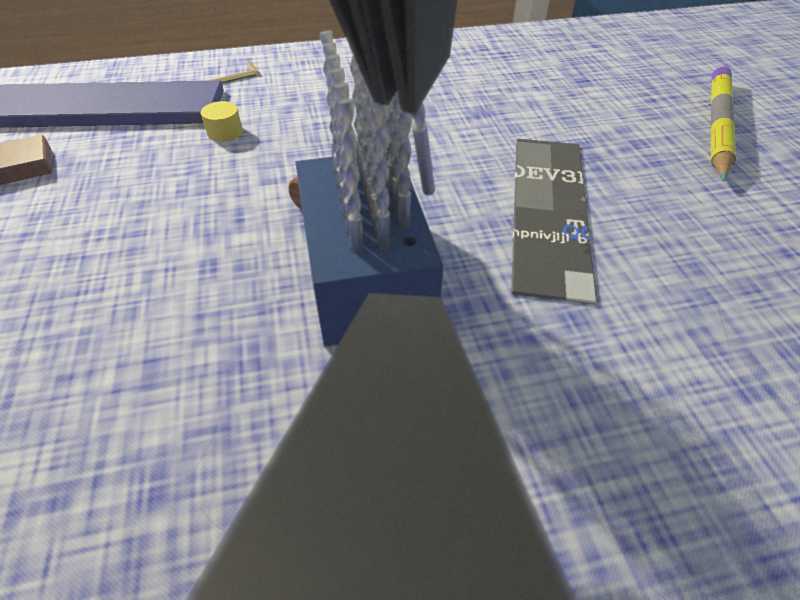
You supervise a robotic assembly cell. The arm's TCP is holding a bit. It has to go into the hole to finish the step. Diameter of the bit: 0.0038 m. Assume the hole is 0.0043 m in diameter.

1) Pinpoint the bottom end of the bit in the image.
x=428, y=190
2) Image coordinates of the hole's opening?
x=409, y=241
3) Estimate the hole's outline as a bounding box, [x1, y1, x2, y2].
[402, 236, 416, 246]
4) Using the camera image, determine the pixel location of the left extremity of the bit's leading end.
x=422, y=191
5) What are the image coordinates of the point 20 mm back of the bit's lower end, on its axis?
x=422, y=146
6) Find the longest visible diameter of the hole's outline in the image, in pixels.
14
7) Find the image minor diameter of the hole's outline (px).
9
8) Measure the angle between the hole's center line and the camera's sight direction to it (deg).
48.0
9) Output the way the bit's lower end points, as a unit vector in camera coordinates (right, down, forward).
[0.13, 0.38, 0.92]
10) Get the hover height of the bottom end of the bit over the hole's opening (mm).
15.2
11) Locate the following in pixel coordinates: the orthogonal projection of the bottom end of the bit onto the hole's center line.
x=410, y=201
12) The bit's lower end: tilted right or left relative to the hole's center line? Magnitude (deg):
7.0° right
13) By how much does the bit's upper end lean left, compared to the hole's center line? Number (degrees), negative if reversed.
7.0
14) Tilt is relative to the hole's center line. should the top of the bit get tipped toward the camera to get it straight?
no
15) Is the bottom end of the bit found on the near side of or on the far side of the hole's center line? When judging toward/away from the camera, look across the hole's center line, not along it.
far side
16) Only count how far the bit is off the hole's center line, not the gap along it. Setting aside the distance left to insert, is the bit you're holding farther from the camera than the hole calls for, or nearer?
Farther
